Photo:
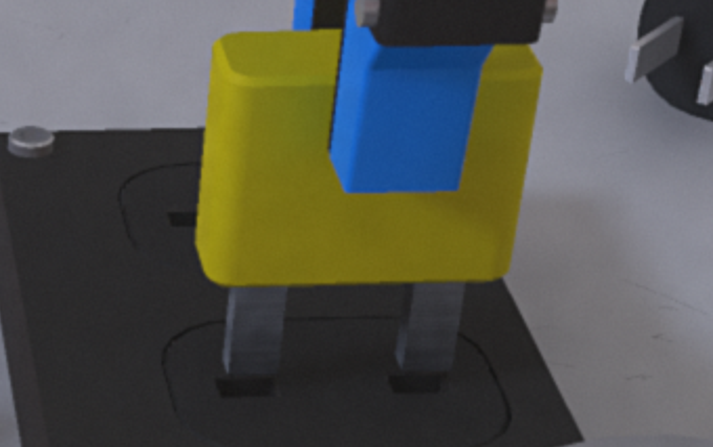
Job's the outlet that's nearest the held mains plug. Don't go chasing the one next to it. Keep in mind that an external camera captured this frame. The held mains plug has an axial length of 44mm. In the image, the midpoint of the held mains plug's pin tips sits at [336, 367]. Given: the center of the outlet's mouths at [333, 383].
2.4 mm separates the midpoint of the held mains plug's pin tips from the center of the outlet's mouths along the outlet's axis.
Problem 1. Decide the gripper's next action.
It's lined up and straight, so push it straight in.

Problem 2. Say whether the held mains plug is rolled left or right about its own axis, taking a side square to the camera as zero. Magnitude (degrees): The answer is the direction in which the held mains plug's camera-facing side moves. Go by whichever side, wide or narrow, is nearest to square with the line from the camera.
14° right

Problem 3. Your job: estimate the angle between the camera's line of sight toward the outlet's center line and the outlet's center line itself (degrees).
59

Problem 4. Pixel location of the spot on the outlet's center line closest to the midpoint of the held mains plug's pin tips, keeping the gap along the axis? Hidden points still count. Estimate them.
[335, 367]

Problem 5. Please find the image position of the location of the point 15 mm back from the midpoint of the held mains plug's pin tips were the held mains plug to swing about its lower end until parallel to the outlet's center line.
[349, 263]

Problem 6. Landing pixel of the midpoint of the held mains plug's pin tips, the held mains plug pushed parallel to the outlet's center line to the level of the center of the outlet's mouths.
[334, 383]
